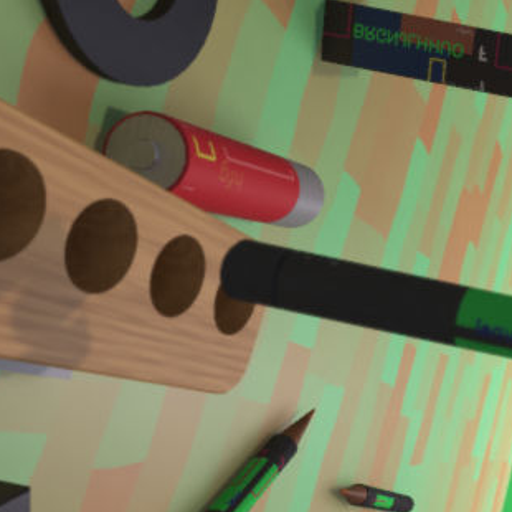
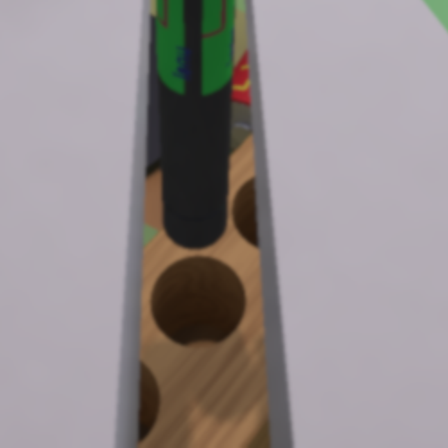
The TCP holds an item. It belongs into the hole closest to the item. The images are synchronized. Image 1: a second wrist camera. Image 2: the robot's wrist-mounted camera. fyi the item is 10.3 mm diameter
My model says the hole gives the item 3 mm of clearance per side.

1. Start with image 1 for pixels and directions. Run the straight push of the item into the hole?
Yes. It's lined up and straight, so push it straight in.
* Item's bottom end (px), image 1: (234,268)
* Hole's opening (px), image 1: (103,246)
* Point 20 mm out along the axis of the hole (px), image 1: (220,269)
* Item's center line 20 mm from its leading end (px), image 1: (351,292)
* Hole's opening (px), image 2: (198,300)
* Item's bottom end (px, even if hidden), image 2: (195,223)
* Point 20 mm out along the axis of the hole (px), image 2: (197,235)
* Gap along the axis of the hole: 22 mm
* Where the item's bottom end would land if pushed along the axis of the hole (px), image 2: (196,294)
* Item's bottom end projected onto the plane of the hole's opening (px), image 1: (106,242)
